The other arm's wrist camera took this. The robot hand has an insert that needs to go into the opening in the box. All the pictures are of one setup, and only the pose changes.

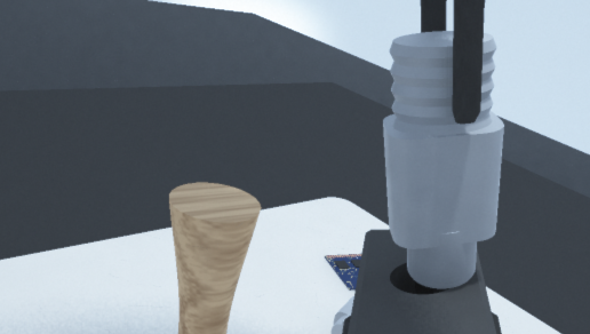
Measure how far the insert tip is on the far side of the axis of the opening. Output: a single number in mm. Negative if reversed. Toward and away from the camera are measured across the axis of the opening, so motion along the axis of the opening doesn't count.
0
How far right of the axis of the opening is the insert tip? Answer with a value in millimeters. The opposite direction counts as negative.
4
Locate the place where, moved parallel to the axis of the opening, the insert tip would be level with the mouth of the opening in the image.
(441, 275)

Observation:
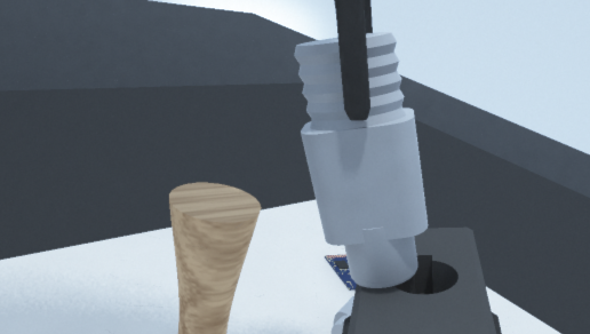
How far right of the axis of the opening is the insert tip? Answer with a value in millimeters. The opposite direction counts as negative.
-9
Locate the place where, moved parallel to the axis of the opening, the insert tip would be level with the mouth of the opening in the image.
(385, 276)

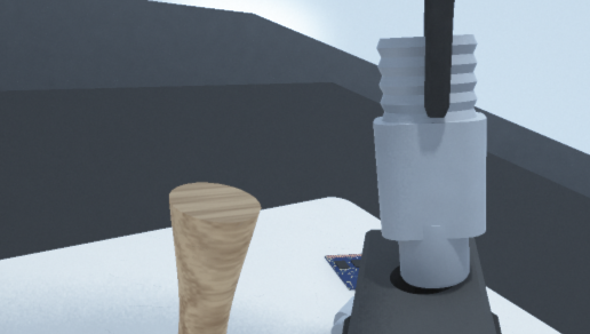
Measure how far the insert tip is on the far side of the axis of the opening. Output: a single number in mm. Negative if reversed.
-1
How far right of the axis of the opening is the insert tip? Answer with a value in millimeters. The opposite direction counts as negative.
3
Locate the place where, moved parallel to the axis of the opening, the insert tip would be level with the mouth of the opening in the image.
(435, 278)

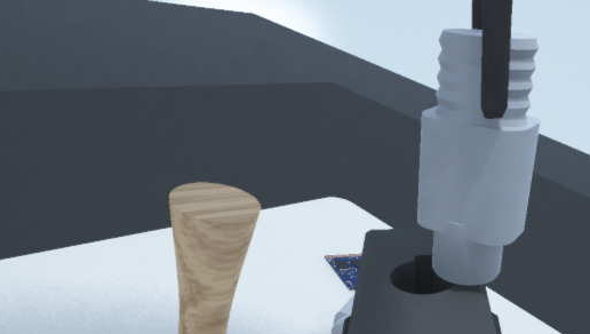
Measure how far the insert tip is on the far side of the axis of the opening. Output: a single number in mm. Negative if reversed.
1
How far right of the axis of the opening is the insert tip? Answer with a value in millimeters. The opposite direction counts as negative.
10
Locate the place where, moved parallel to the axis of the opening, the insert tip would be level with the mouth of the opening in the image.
(465, 275)

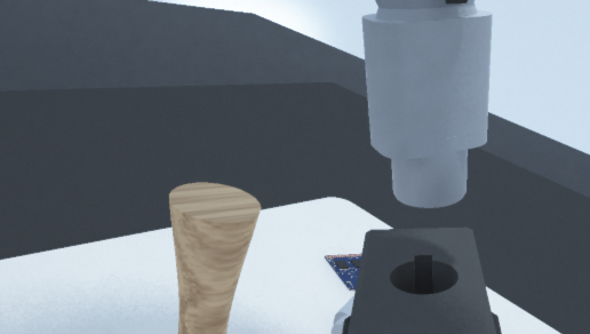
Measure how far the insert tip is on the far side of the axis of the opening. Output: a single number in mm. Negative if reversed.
1
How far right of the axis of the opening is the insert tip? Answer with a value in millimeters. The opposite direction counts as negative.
2
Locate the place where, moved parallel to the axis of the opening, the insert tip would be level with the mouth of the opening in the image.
(430, 274)

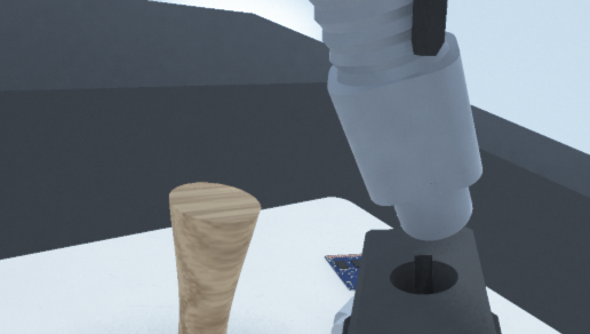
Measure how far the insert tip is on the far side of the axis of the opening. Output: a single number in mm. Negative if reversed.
-3
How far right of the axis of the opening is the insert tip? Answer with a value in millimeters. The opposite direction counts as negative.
3
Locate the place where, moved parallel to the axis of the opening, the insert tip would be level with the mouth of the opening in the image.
(437, 281)
